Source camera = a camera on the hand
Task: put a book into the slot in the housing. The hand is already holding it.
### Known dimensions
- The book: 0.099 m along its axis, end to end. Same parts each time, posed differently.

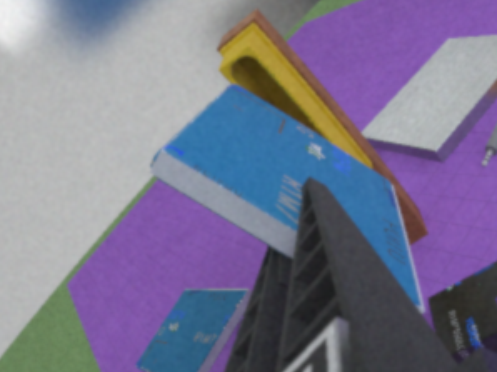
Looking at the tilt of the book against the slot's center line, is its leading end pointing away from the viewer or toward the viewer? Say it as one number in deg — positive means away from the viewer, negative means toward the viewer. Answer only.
9
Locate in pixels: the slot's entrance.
[302, 135]
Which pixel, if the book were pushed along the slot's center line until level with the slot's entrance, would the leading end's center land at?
[308, 133]
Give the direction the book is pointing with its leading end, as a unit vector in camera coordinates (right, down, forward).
[0.16, -0.43, 0.89]

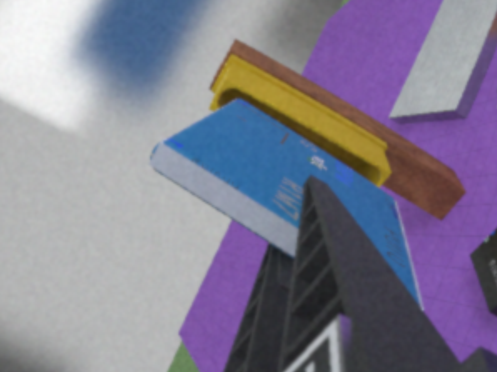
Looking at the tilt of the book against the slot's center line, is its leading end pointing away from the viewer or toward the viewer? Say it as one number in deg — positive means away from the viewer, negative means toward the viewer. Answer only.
14
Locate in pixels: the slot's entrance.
[303, 141]
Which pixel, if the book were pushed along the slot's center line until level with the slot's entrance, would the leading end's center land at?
[311, 136]
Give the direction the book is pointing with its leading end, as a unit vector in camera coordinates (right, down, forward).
[0.19, -0.34, 0.92]
